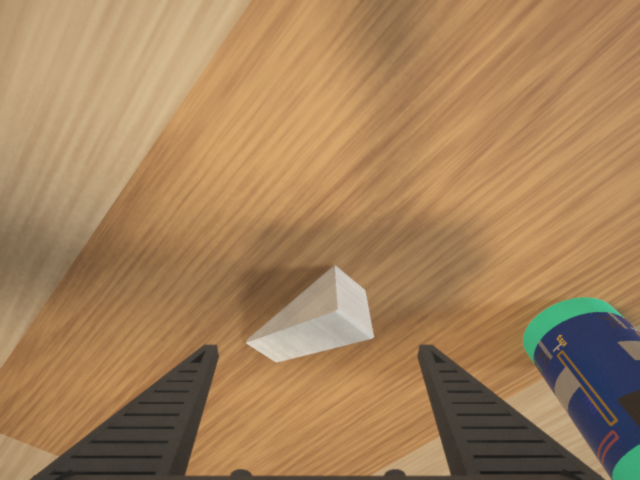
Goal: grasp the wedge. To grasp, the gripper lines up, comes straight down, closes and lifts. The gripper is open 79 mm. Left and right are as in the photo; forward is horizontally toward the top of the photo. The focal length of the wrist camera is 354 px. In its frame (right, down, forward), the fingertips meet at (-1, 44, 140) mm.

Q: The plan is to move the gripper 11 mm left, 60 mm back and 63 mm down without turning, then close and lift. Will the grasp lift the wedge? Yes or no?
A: No

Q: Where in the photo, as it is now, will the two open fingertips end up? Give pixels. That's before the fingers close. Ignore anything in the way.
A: (239, 343) and (364, 343)

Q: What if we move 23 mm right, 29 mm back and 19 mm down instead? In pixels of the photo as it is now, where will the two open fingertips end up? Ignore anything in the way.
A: (284, 364) and (448, 364)

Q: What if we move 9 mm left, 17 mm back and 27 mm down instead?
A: (219, 332) and (381, 333)

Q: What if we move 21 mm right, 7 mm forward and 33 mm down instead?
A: (279, 286) and (449, 286)
